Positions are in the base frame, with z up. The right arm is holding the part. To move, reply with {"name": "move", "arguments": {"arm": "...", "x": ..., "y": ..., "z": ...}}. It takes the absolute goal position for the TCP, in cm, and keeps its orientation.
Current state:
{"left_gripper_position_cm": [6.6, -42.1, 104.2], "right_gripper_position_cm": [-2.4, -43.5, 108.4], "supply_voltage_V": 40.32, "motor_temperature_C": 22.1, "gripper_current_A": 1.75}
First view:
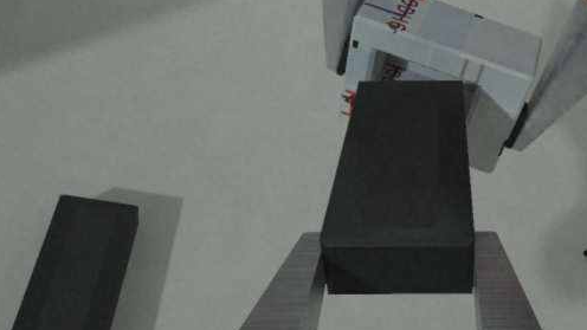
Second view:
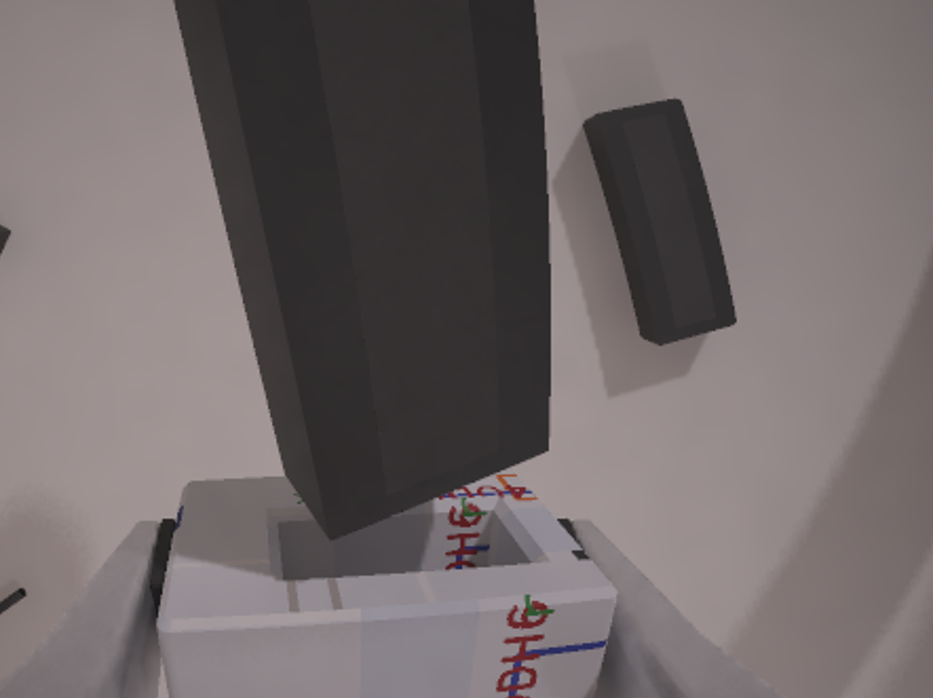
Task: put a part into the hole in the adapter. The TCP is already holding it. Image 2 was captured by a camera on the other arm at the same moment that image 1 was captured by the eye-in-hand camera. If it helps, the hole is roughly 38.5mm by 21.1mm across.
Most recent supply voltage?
40.32 V
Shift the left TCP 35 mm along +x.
{"name": "move", "arguments": {"arm": "left", "x": 10.1, "y": -42.1, "z": 104.2}}
